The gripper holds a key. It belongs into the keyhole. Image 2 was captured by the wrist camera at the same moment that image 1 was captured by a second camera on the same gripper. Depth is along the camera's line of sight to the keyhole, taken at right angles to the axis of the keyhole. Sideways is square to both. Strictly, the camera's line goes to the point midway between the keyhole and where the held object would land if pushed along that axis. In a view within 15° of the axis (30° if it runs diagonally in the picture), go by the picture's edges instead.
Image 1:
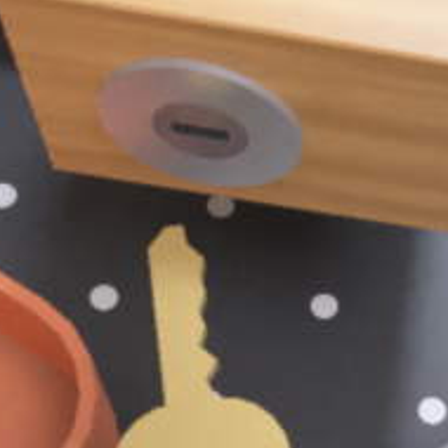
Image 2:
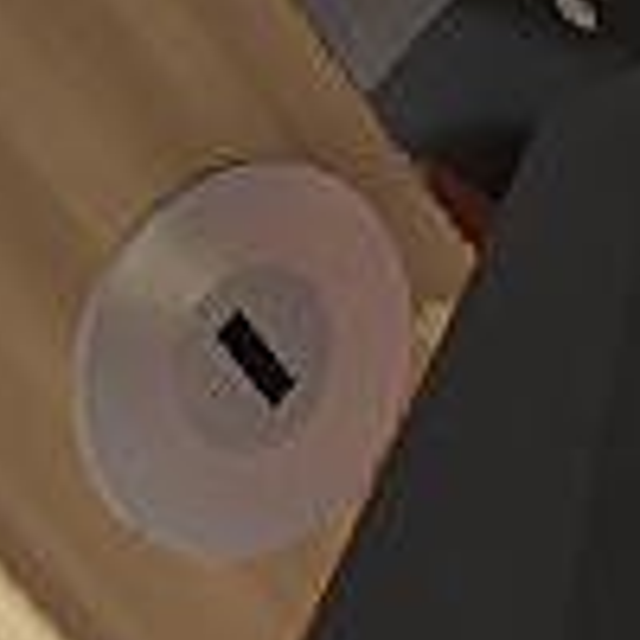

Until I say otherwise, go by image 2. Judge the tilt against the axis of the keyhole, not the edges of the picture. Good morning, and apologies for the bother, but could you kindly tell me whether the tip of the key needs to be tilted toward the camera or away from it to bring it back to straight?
Toward
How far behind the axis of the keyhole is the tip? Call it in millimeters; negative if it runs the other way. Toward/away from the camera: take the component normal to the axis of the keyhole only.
5.4
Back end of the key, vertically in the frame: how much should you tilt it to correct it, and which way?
9°, down
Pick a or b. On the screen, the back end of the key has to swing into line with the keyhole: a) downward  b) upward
a
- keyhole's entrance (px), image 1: (200, 131)
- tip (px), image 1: (175, 230)
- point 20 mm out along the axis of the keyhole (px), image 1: (173, 255)
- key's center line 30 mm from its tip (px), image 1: (198, 424)
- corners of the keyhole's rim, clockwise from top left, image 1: (170, 121), (228, 130), (229, 141), (172, 132)
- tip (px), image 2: (432, 326)
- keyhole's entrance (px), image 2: (255, 359)
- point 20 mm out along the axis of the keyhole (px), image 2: (423, 403)
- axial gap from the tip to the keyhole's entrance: 12.3 mm
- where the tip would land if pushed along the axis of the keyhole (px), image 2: (331, 302)
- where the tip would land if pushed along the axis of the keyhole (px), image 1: (191, 157)
